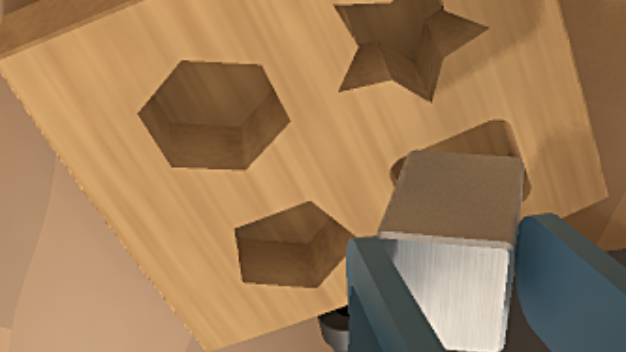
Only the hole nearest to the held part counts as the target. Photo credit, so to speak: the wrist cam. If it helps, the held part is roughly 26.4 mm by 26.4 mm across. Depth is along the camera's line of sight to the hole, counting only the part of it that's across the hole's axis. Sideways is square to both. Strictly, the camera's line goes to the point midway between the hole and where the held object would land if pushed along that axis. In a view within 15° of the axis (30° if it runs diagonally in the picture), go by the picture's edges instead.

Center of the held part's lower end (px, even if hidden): [463, 203]
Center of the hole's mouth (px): [462, 182]
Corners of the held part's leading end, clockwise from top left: [411, 151], [520, 159], [512, 253], [408, 244]
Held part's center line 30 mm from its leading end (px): [445, 274]
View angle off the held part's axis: 29°
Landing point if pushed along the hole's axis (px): [440, 147]
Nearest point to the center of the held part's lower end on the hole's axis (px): [486, 238]
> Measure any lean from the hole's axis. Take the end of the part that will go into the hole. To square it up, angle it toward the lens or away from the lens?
Toward the lens
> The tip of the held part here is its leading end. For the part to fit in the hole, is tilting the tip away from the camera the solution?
No
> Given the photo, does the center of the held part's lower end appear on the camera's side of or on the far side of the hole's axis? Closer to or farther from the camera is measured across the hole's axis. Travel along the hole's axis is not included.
Camera's side
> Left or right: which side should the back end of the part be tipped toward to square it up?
Right
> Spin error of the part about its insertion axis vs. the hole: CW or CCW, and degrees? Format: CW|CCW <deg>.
CW 20
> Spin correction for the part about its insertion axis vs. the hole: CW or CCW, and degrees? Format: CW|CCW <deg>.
CCW 20
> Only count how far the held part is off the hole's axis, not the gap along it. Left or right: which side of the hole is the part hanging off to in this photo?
left
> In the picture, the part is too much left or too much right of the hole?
Too much left
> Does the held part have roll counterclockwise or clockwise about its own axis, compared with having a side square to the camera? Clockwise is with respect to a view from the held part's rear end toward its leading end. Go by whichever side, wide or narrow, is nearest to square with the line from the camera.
Counterclockwise
